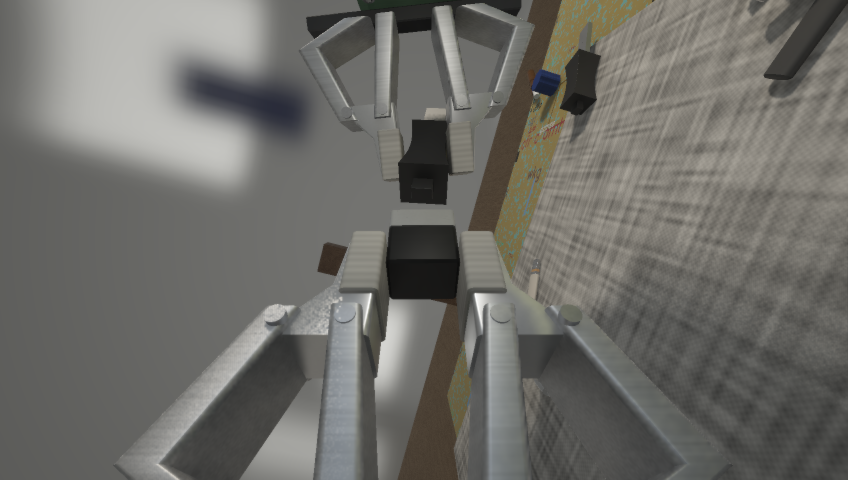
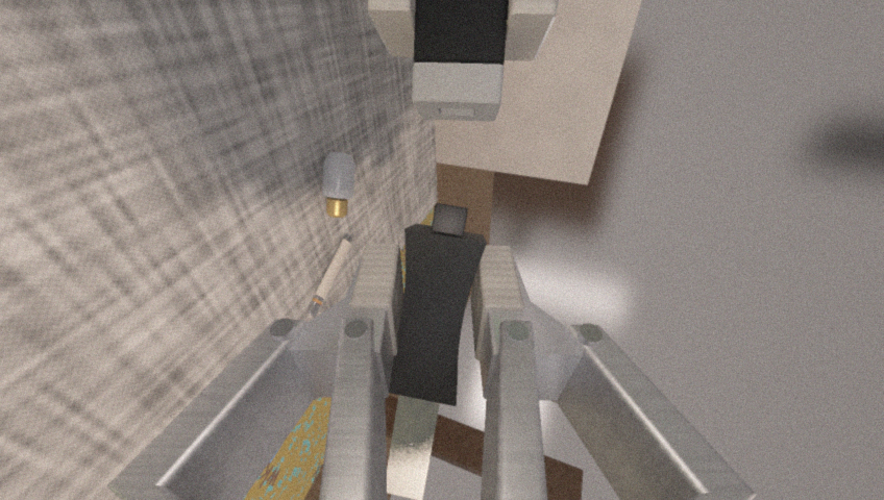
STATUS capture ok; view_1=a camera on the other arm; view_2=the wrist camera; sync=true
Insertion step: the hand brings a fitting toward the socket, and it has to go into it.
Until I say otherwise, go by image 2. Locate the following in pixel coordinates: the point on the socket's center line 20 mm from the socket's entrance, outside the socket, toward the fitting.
(452, 190)
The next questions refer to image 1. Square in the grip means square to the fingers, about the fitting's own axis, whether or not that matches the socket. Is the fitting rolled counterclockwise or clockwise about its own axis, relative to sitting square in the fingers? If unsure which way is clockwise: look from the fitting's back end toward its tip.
Counterclockwise
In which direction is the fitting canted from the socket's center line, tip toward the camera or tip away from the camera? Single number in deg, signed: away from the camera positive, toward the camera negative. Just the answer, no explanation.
0
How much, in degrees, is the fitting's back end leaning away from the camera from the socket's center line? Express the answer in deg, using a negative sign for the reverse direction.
0
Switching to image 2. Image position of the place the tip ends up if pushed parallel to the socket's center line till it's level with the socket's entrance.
(457, 113)
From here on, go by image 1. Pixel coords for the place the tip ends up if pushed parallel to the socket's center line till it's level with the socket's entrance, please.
(422, 233)
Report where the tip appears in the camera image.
(421, 194)
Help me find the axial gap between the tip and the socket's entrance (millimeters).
24 mm
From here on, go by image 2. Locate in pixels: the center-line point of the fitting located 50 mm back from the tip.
(423, 372)
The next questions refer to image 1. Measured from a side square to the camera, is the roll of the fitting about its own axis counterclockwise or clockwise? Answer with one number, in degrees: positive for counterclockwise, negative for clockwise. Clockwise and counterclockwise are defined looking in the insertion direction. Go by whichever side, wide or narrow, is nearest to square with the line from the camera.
-9
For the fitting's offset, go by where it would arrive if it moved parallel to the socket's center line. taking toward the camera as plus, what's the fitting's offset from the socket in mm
-2 mm
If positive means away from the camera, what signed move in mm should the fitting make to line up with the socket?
-2 mm
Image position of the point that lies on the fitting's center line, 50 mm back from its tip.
(431, 140)
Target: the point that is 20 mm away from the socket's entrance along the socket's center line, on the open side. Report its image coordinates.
(421, 196)
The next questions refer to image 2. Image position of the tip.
(452, 205)
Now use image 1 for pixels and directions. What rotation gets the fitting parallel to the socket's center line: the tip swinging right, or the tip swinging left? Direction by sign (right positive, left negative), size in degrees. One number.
6
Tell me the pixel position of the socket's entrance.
(422, 229)
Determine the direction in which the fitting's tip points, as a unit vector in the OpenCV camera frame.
[-0.10, 0.67, -0.74]
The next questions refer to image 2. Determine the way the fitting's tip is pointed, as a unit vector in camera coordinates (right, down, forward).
[0.16, -0.98, -0.15]
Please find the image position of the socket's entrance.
(457, 112)
